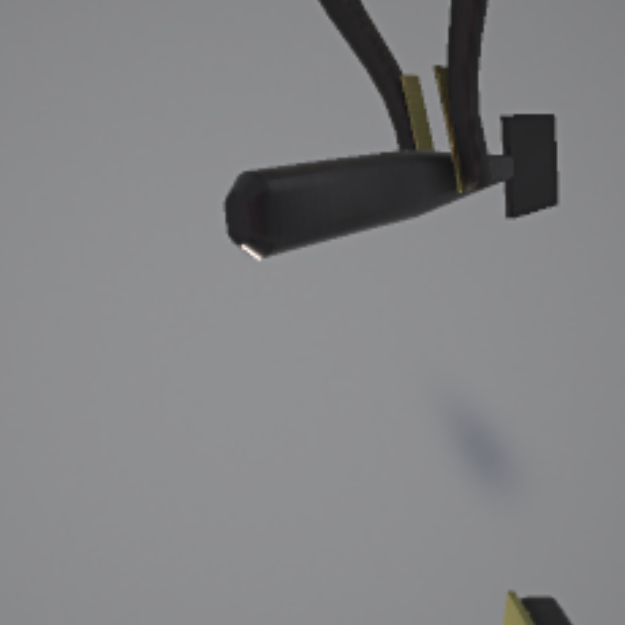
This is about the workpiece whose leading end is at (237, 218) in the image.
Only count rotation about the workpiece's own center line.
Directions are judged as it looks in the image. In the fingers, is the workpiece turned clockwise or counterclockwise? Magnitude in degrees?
clockwise, 8 degrees
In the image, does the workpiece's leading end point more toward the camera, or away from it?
toward
